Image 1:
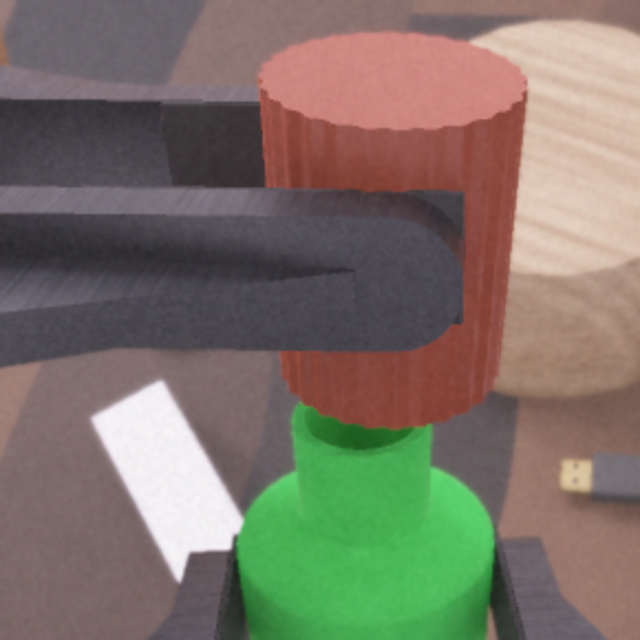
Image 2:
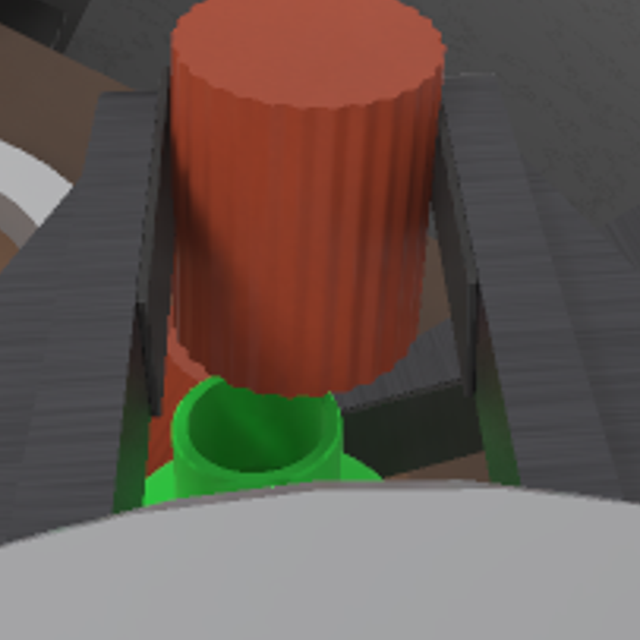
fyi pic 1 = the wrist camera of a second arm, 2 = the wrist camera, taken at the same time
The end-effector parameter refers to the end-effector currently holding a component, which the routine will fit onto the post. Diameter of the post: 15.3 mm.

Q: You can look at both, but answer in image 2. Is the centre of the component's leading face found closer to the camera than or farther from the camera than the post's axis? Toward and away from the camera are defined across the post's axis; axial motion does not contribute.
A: farther

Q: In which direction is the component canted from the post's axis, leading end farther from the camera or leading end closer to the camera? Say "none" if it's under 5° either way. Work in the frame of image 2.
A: none

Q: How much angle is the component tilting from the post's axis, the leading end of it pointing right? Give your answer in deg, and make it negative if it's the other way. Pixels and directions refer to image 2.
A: -2

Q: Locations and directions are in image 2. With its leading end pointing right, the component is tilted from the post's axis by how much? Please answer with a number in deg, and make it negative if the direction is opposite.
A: -2
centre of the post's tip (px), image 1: (361, 415)
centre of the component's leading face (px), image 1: (390, 362)
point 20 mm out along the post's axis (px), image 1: (355, 243)
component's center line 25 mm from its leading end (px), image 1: (393, 110)
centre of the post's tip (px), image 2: (257, 420)
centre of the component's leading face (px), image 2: (296, 314)
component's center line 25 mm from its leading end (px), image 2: (308, 69)
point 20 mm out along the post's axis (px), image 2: (253, 242)
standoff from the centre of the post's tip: 9.2 mm
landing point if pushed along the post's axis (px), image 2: (296, 391)
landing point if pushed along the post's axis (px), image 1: (391, 436)
